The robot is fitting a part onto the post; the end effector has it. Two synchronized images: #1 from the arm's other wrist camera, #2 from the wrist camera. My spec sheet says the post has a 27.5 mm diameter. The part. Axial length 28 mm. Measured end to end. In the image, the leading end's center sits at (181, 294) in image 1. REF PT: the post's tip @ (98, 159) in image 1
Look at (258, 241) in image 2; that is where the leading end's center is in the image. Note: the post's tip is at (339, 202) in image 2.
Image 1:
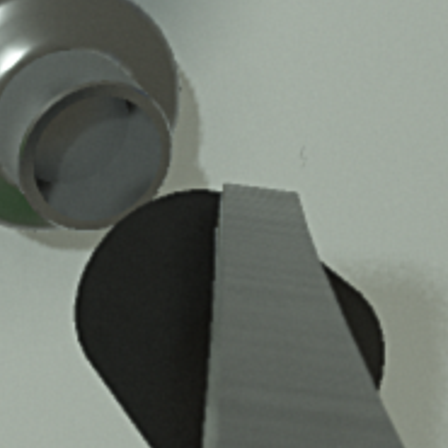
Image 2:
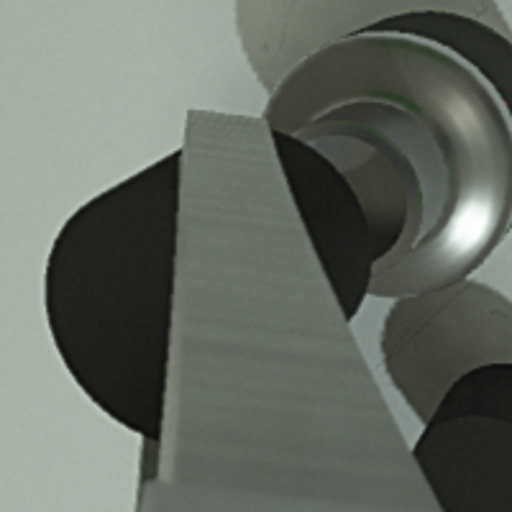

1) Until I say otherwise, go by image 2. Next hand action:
Tilt the part's rear end 3° up in the image, pivoting on its leading end. Shift the part 1.0 mm left and 4.8 mm down in the image. Then push it straight on.
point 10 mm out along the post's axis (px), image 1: (118, 183)
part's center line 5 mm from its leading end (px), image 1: (196, 310)
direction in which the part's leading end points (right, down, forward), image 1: [-0.43, -0.39, 0.82]
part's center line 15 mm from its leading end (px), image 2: (210, 280)
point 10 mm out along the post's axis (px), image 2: (320, 218)
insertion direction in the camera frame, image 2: [0.43, -0.24, 0.87]
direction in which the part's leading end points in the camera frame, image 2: [0.45, -0.28, 0.85]
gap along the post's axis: 39.0 mm
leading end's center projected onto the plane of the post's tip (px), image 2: (346, 174)
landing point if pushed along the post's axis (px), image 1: (94, 186)
